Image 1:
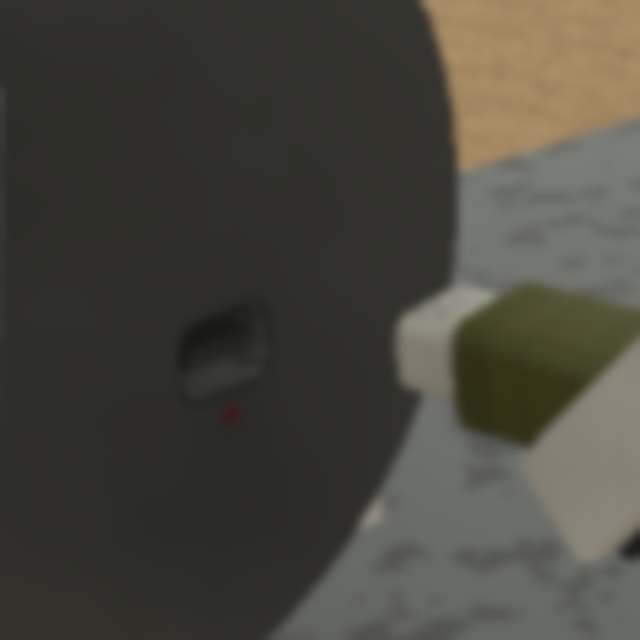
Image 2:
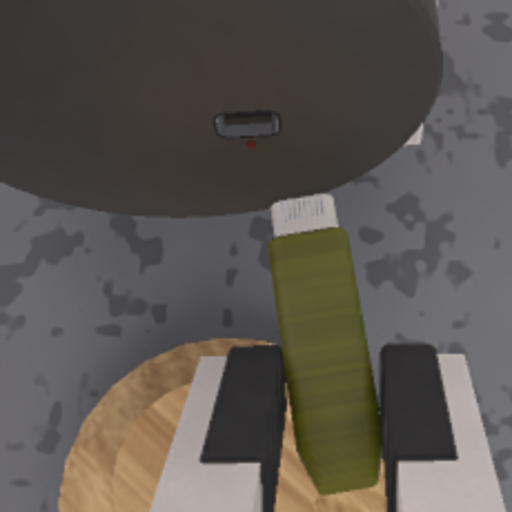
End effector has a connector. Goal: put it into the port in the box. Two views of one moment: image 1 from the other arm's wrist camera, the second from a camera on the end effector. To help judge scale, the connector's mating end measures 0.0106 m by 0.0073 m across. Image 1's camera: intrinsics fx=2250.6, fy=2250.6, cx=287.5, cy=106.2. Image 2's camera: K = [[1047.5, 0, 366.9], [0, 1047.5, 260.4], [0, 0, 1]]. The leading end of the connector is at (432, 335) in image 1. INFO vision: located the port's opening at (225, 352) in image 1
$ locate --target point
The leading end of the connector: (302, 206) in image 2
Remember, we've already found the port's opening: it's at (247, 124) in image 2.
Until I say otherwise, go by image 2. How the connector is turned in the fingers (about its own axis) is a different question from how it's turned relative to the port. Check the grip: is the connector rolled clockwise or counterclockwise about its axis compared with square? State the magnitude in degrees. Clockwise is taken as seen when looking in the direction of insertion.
3° counterclockwise
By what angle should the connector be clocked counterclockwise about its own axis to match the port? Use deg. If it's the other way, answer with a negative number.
-3
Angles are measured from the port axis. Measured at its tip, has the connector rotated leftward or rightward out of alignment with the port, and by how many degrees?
Leftward, 5°
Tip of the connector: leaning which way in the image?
Left
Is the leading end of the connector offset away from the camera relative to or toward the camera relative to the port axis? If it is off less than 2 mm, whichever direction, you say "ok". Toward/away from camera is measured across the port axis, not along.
toward
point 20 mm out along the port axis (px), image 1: (369, 406)
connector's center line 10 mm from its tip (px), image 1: (518, 359)
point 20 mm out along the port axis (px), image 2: (251, 223)
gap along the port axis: 19.4 mm
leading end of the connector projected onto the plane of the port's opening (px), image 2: (297, 109)
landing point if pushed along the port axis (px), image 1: (291, 287)
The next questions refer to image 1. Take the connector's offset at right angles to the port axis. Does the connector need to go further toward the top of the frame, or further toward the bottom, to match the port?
Further toward the bottom
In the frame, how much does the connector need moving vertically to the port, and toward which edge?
8.1 mm, toward the bottom edge
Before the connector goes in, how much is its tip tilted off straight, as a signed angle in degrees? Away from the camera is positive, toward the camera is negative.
-4°
